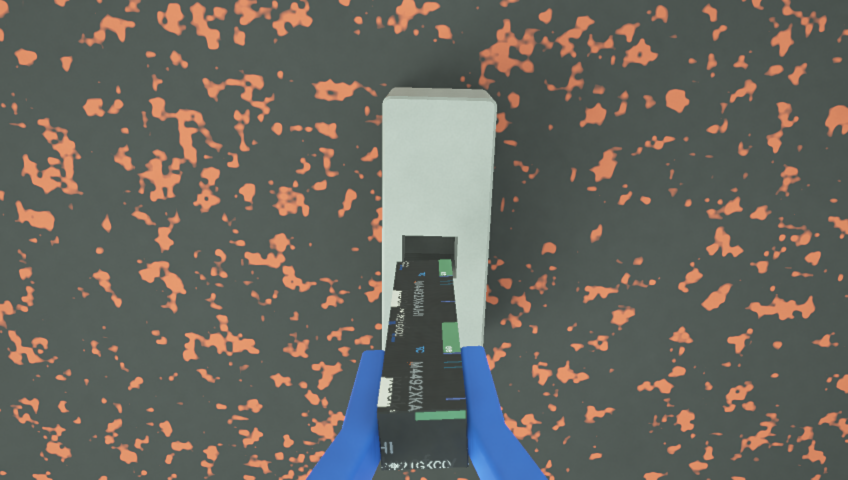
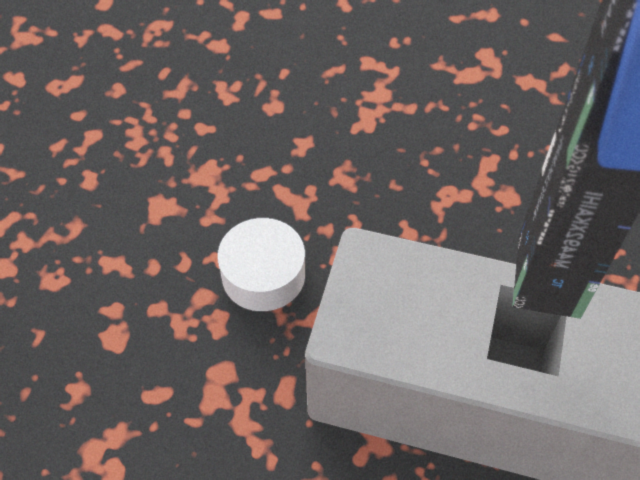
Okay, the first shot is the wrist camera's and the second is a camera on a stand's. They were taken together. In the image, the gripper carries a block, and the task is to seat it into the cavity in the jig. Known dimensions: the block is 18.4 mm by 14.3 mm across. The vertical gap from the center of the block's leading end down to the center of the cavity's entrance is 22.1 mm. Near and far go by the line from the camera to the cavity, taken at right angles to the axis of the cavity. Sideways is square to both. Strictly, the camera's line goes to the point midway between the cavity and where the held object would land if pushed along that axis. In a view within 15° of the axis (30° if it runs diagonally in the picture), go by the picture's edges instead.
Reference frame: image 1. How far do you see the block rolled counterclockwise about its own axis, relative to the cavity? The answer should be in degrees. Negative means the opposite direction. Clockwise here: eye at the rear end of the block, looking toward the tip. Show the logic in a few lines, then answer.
Across its tip, its midline runs from (397, 281) to (451, 278)
Matched to the cavity, that would run from (397, 279) to (451, 280)
So it's rolled about 4° counterclockwise
Final answer: 4

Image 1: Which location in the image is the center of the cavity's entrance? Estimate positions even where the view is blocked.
(429, 257)

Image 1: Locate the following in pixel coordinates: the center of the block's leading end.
(424, 279)

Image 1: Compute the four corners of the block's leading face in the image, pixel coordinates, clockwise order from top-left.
(396, 261), (450, 258), (452, 297), (399, 300)

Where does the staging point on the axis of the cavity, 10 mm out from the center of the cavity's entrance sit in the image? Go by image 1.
(429, 266)

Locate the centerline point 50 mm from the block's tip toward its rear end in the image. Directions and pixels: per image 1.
(424, 349)

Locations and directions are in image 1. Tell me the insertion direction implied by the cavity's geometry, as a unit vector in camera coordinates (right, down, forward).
[0.02, -0.31, 0.95]

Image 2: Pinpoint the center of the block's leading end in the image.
(548, 276)

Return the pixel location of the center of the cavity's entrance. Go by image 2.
(528, 329)

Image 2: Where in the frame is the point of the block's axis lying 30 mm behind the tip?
(583, 197)

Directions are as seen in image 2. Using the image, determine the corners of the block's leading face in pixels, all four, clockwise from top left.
(518, 236), (583, 246), (580, 319), (512, 308)

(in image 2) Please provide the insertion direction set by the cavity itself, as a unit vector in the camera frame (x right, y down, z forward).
[0.00, 0.54, 0.84]

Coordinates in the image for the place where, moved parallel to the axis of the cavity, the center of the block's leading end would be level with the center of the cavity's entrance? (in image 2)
(528, 323)

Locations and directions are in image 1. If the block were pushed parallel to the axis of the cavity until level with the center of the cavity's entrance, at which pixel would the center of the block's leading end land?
(425, 257)

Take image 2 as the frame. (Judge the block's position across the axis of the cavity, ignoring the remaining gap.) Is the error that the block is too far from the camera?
Yes
